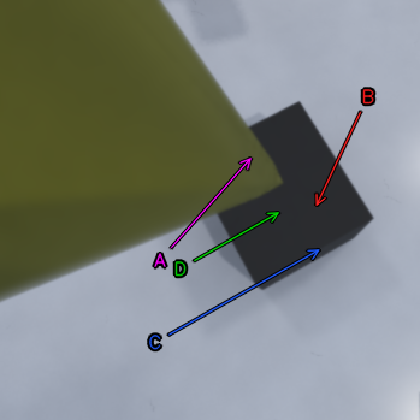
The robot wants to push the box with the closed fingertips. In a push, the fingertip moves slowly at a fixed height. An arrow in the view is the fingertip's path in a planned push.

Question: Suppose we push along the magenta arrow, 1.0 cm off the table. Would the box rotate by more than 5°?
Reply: Yes.
